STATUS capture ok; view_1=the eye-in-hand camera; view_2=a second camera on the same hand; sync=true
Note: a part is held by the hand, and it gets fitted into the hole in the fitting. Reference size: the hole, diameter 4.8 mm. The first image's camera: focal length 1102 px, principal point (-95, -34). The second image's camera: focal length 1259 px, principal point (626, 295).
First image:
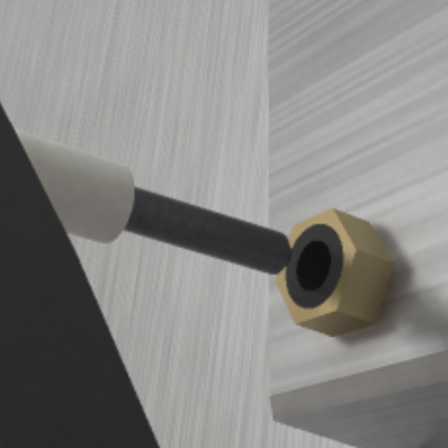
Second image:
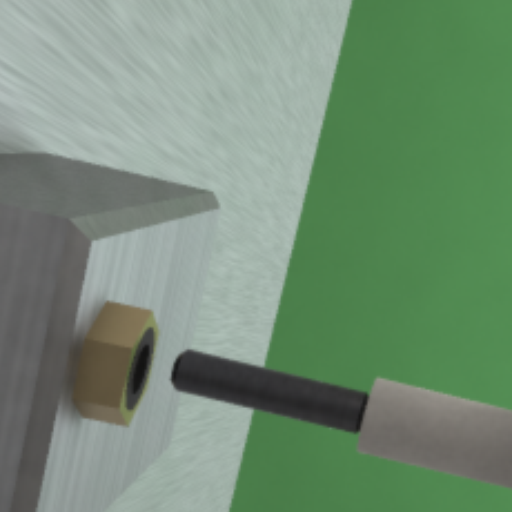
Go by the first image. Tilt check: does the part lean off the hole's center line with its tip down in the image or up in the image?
up
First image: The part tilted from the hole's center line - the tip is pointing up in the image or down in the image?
up
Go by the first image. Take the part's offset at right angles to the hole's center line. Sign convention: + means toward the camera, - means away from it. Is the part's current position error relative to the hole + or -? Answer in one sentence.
The error is -.
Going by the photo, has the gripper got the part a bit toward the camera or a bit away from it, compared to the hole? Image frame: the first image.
A bit away from the camera, 0.7 mm.
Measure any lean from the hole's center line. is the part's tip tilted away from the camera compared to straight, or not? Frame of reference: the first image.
yes
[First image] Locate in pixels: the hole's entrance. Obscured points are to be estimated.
(313, 265)
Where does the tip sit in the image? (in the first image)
(280, 254)
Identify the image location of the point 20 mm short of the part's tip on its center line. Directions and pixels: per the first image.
(92, 197)
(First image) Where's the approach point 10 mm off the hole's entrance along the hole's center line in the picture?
(221, 232)
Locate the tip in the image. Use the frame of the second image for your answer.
(176, 368)
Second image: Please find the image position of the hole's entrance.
(140, 368)
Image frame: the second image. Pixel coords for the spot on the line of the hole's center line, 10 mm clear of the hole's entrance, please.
(249, 392)
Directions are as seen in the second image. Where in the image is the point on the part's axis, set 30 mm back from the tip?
(492, 444)
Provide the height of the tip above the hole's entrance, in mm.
3.1 mm
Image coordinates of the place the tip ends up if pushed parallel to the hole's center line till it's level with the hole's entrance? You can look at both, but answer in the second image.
(142, 361)
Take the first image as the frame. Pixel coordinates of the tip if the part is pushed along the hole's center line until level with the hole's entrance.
(308, 264)
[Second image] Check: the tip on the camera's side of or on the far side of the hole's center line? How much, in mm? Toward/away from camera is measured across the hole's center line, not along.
far side, 0.1 mm
